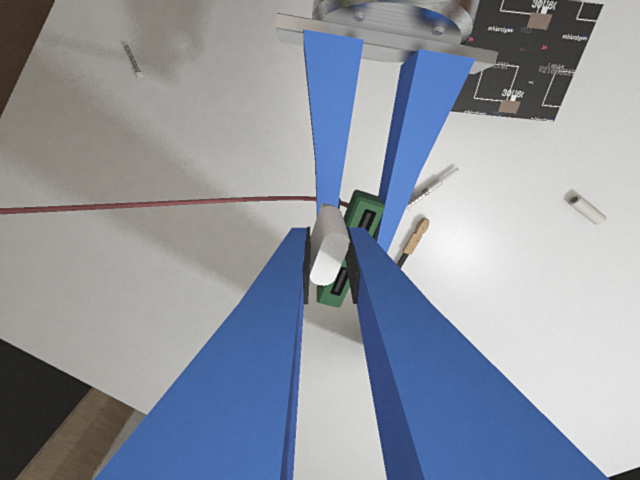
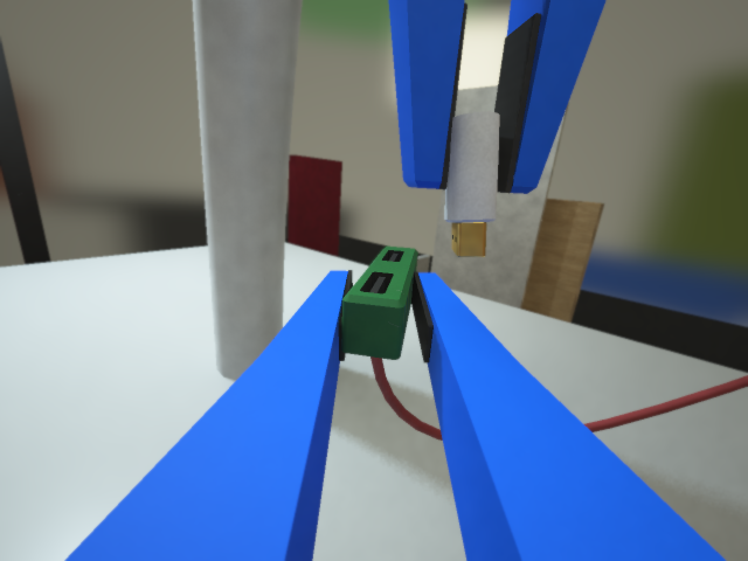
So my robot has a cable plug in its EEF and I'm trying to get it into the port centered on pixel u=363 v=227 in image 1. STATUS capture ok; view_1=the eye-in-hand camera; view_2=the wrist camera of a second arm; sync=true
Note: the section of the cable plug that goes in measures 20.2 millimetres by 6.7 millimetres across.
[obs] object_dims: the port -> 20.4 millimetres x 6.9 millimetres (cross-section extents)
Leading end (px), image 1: (322, 222)
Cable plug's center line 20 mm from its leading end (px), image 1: (326, 245)
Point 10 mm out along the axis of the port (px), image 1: (366, 235)
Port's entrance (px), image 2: (378, 281)
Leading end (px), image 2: (466, 252)
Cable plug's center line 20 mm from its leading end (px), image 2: (468, 174)
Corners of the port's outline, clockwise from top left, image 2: (373, 271), (394, 273), (384, 294), (358, 291)
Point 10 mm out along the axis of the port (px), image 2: (380, 247)
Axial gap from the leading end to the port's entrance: 10.8 mm
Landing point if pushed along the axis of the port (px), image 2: (461, 290)
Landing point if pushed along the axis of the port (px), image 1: (322, 214)
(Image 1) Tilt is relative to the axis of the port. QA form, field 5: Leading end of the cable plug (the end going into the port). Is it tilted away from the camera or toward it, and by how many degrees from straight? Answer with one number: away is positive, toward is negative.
-7°
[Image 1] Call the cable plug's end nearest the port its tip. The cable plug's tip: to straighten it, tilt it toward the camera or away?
Away, by 7°.
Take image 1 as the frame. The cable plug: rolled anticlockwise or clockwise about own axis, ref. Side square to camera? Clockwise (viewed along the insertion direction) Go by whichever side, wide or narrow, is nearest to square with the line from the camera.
Clockwise
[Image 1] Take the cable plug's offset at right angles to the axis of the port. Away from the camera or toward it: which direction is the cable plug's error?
Toward the camera.
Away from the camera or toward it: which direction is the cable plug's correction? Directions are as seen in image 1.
Away from the camera.
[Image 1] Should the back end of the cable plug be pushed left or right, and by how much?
Left, 2°
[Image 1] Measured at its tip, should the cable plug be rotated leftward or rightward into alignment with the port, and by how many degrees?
Rightward, 2°
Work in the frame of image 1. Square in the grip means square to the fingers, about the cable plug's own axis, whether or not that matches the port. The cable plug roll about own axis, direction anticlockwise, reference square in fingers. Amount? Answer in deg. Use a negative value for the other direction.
-17
